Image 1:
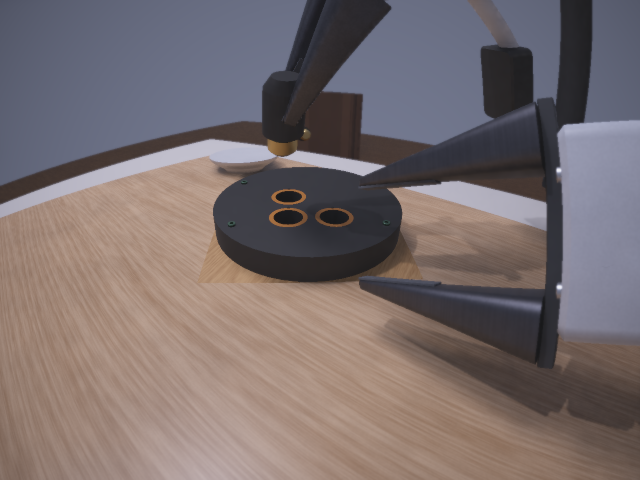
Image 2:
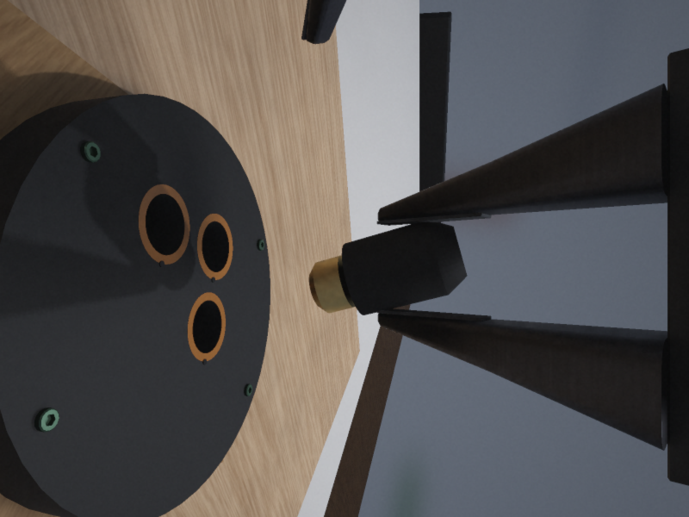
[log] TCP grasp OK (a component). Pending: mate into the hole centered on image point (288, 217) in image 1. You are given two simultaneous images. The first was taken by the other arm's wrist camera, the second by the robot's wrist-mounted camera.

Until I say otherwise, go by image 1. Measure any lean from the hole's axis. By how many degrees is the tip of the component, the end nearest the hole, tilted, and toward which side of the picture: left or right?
2.2° to the left
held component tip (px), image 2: x=316, y=289
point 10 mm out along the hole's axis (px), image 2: x=241, y=246
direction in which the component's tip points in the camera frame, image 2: [-0.93, 0.26, 0.26]

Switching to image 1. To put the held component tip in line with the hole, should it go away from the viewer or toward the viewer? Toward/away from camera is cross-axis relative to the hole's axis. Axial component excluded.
toward

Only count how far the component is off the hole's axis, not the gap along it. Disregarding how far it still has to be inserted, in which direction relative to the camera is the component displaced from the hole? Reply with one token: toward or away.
away
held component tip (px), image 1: x=282, y=151
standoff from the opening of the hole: 38 mm
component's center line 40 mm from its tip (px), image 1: x=284, y=90
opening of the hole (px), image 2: x=216, y=246

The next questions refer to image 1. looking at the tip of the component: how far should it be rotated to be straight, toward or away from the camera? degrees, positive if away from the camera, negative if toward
-14.8°
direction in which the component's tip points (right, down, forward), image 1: [-0.11, 0.68, 0.72]
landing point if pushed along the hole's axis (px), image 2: x=217, y=288
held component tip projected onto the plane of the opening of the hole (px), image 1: x=283, y=206
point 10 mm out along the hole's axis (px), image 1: x=288, y=202
